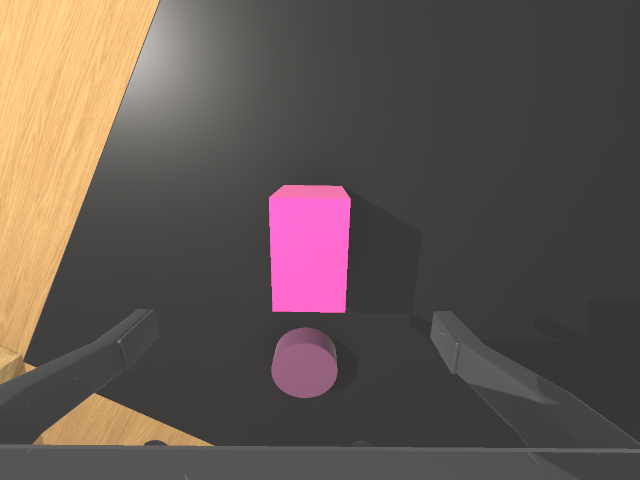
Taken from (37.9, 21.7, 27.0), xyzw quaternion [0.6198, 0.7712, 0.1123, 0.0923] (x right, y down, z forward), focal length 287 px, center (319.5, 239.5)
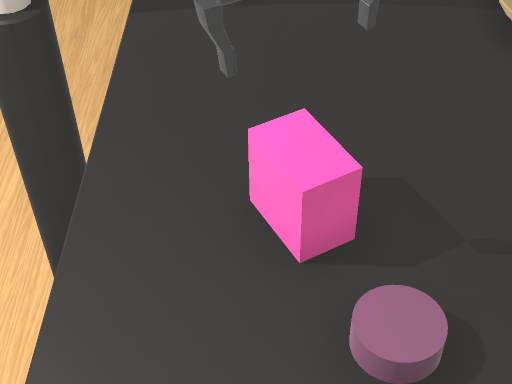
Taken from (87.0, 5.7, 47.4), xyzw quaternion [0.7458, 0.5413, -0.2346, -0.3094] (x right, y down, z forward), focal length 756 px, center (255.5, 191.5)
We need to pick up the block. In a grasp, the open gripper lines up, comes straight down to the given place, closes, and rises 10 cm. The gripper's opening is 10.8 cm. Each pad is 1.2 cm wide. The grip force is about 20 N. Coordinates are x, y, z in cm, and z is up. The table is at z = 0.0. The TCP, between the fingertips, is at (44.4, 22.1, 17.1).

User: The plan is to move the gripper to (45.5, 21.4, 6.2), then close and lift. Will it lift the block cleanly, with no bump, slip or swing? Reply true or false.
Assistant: true

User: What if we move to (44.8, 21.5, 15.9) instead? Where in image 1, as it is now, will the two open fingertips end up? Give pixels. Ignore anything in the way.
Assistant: (159, 311) and (406, 313)

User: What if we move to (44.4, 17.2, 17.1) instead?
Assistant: (29, 298) and (310, 300)

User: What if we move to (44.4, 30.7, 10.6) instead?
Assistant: (352, 290) and (524, 291)

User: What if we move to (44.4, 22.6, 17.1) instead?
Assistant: (171, 325) and (444, 326)

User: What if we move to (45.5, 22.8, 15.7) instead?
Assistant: (190, 328) and (427, 329)

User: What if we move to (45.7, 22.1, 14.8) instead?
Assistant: (182, 318) and (405, 320)

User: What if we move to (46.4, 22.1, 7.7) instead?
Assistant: (226, 273) and (374, 274)

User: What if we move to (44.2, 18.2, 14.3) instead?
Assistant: (108, 270) and (334, 272)
